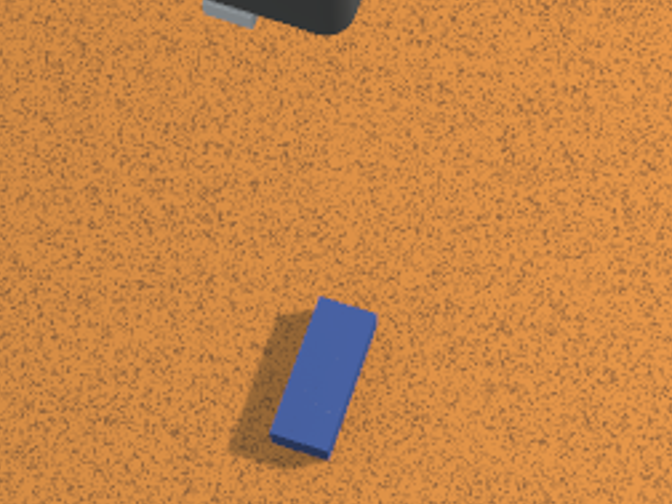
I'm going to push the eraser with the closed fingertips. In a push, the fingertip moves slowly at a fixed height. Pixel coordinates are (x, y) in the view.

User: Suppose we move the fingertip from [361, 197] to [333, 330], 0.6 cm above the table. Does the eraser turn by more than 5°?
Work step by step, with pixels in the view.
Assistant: In the view, it goes mostly down.
The center of mass is at [324, 378].
The push's line passes through the center of mass.
Pushing down, through the center of mass, slides it with almost no turn.
Answer: No
